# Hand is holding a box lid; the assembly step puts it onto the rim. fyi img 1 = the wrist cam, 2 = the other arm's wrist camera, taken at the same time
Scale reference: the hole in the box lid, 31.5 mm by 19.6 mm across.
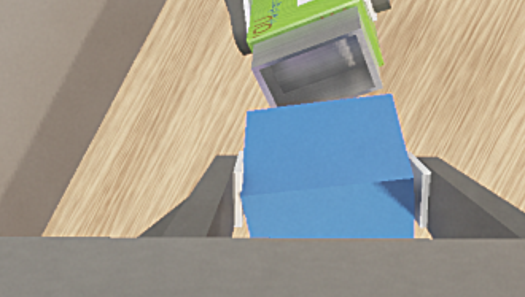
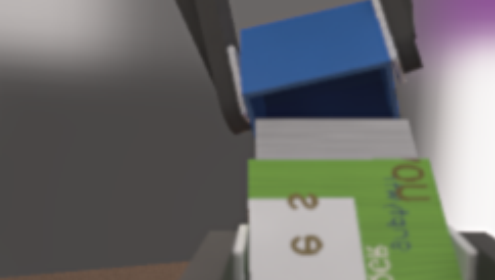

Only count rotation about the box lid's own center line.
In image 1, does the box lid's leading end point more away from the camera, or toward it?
Away

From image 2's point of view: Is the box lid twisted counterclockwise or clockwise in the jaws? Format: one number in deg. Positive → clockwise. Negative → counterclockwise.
+9

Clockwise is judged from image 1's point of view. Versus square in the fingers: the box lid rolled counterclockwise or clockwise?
Counterclockwise
